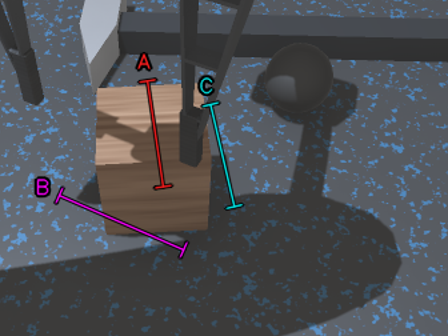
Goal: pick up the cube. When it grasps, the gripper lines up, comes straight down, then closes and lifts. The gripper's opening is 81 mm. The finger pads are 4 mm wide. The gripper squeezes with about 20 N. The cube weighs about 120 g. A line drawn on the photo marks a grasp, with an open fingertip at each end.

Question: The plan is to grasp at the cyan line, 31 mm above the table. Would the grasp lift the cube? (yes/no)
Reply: no
